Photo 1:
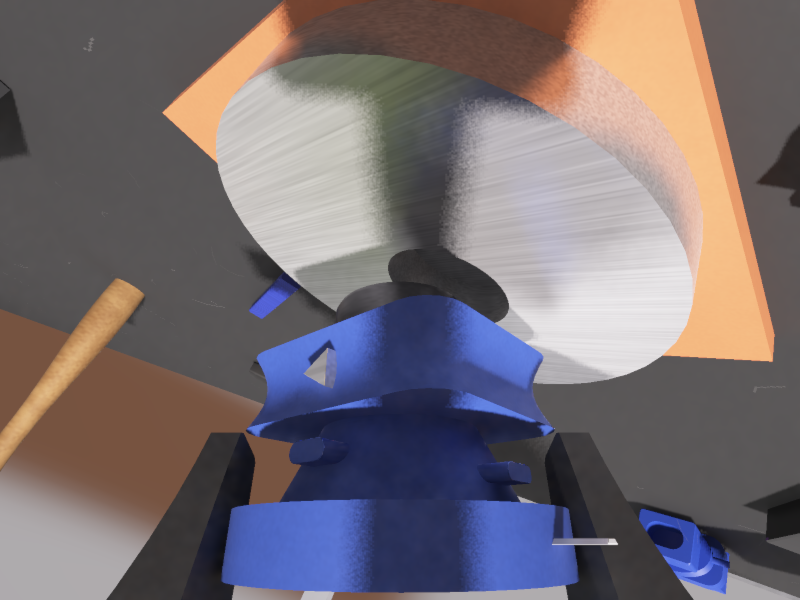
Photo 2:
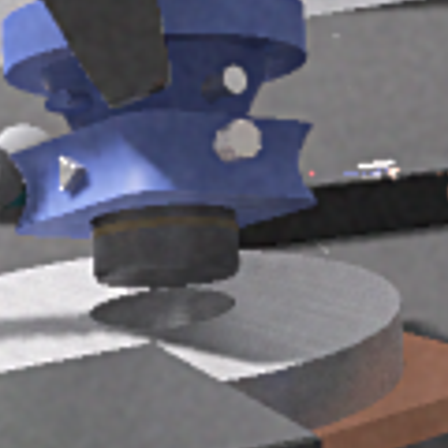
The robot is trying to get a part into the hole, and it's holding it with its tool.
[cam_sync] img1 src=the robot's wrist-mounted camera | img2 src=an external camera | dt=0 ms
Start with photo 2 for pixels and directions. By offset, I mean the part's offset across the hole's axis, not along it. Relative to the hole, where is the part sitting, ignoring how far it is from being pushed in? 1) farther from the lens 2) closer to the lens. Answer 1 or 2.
2
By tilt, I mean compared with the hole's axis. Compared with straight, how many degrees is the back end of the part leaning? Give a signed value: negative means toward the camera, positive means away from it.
+23°
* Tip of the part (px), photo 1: (400, 311)
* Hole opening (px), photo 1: (446, 290)
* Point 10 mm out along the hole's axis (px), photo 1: (429, 328)
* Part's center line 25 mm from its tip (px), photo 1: (400, 425)
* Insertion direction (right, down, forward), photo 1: [0.40, -0.82, 0.42]
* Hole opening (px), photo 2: (162, 307)
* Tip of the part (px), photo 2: (167, 277)
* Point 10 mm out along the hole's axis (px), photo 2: (158, 257)
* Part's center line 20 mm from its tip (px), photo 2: (161, 174)
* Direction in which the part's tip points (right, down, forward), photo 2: [0.05, 0.99, -0.10]
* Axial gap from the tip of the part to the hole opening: 7.9 mm
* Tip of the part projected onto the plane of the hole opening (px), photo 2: (170, 317)
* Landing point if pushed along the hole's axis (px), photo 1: (413, 282)
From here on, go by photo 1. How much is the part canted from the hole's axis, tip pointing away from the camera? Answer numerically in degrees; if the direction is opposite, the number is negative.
4
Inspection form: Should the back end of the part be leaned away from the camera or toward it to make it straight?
The back end should be leaned 4° away from the camera.
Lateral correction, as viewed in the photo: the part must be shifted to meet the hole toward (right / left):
Right
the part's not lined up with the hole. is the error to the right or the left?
to the left
